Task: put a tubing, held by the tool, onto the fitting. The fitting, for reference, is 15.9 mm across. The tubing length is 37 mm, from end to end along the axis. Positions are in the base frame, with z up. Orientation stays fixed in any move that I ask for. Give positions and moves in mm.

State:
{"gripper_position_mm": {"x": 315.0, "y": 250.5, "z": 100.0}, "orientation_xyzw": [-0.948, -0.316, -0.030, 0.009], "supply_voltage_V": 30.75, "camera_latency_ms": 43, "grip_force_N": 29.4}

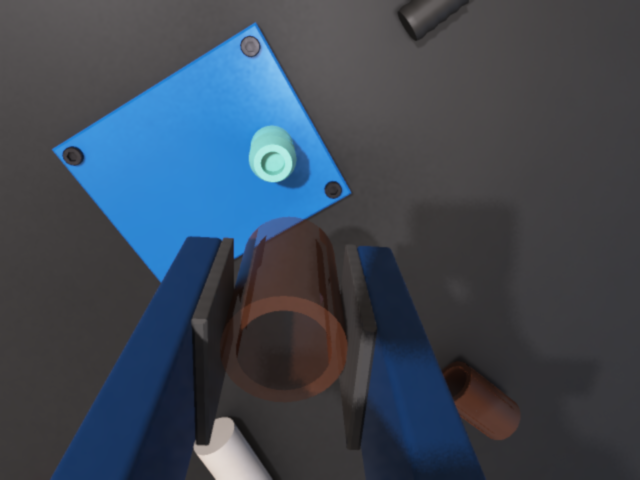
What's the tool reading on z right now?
100.0
